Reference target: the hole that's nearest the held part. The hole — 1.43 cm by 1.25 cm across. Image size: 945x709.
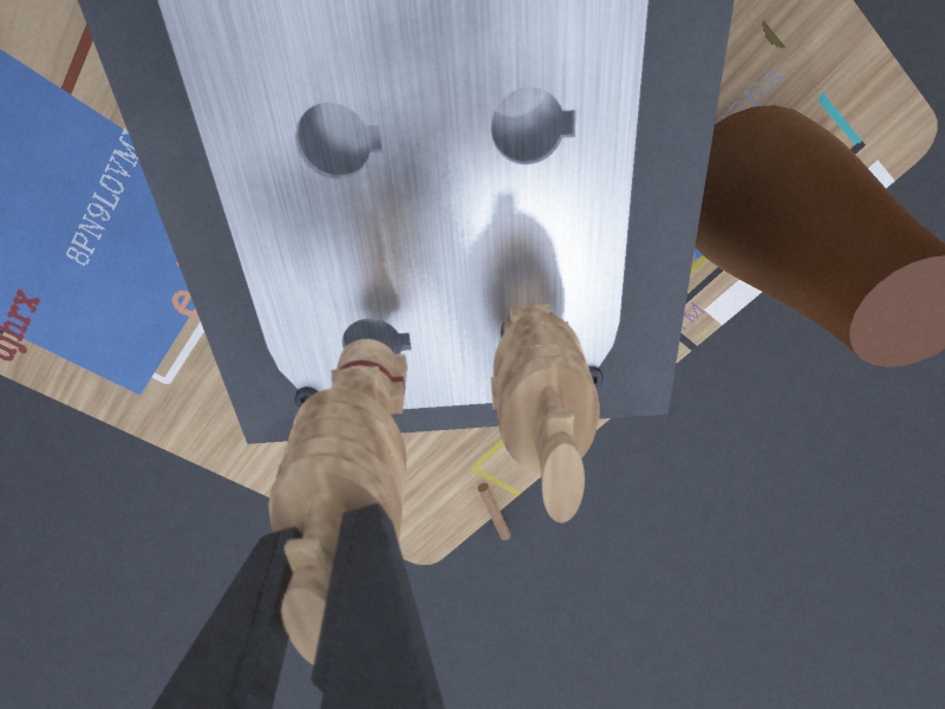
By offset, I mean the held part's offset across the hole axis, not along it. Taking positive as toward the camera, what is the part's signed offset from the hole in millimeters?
+3.3 mm
